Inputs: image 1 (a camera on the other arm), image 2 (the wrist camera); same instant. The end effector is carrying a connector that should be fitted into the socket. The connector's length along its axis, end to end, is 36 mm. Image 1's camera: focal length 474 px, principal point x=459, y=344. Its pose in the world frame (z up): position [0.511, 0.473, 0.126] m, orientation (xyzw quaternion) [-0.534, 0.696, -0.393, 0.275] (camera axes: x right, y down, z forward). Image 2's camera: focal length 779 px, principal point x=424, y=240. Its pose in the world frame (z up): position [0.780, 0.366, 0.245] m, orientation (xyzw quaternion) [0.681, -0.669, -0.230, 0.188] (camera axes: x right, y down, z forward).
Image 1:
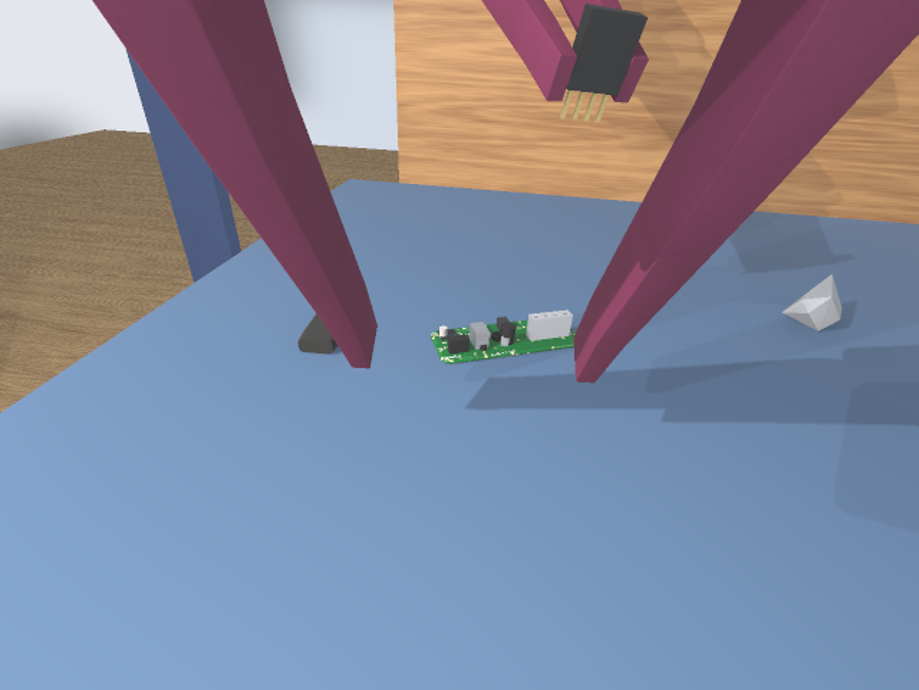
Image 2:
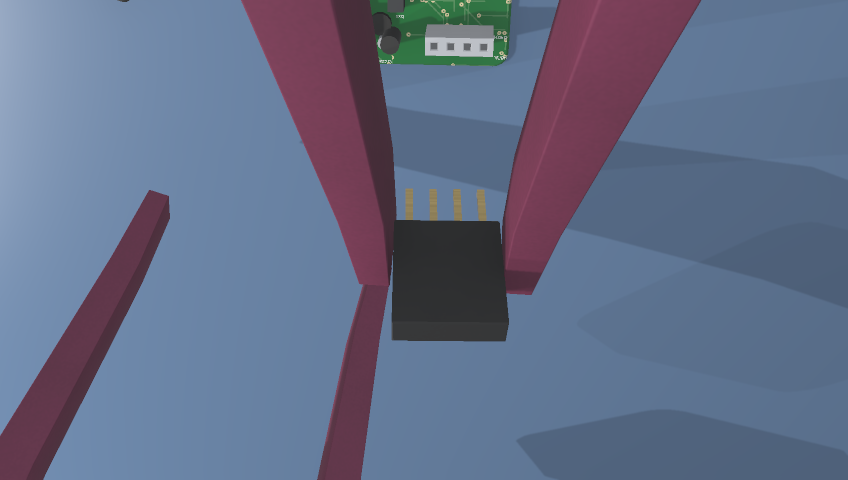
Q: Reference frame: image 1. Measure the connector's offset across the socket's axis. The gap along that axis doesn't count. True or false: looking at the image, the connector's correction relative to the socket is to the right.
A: True
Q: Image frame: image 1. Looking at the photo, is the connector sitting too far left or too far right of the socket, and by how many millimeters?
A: Too far left, 1 mm
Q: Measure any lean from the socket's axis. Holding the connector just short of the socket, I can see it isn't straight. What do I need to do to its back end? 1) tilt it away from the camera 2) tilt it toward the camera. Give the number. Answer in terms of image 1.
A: 1
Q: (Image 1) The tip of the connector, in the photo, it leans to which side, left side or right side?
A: left
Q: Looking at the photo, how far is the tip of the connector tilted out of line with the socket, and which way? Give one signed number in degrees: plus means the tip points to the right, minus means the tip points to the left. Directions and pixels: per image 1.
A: -10.6°
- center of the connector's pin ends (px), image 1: x=579, y=119
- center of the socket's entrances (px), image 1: x=550, y=314
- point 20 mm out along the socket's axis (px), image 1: x=556, y=277
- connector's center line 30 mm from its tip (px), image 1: x=609, y=31
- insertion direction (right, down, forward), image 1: [-0.04, 0.84, 0.54]
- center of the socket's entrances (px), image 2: x=459, y=47
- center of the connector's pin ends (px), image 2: x=444, y=191
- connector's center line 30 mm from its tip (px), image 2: x=448, y=305
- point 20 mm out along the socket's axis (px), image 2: x=457, y=72
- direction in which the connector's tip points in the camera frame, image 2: [-0.01, -0.76, 0.65]
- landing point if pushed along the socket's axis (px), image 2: x=456, y=45
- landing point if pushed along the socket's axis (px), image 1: x=548, y=314
